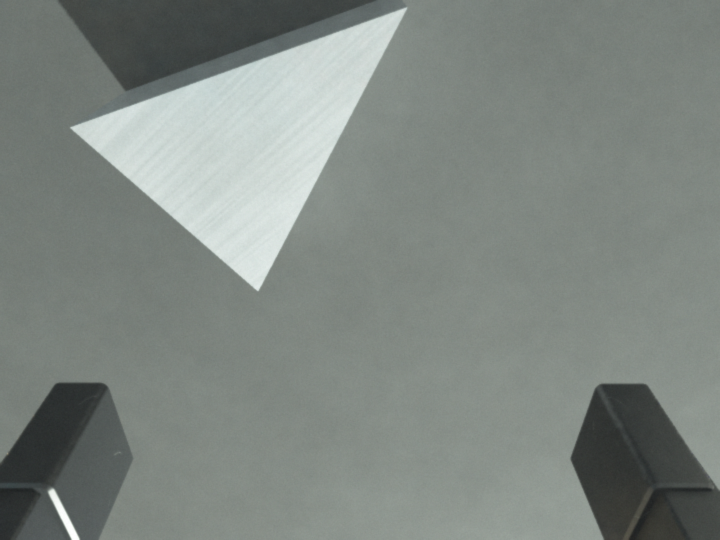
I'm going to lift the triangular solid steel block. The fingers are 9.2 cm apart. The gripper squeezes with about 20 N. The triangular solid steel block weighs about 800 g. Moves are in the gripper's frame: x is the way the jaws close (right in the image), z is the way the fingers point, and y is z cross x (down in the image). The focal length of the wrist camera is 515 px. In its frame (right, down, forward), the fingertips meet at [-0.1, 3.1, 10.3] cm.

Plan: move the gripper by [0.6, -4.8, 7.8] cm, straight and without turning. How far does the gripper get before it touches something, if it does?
About 7.1 cm

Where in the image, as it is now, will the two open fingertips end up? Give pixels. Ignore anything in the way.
[210, 81] and [540, 84]

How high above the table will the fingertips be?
1.9 cm
